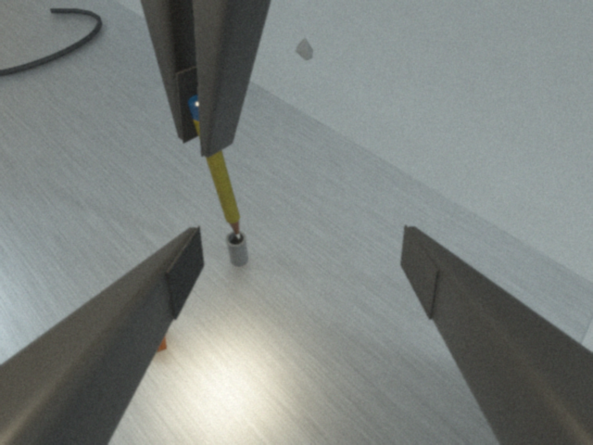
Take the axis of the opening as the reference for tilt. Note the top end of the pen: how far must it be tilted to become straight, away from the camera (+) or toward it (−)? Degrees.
-7°

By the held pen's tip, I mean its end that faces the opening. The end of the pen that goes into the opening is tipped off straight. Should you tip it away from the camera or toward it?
away

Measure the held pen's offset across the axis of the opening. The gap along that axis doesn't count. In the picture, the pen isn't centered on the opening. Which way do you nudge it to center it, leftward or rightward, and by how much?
Leftward, 1.9 mm

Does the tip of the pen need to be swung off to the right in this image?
No.

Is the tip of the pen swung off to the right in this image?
Yes.

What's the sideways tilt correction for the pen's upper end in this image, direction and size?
Right, 5°

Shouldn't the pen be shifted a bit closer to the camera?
No

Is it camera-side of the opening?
Yes.
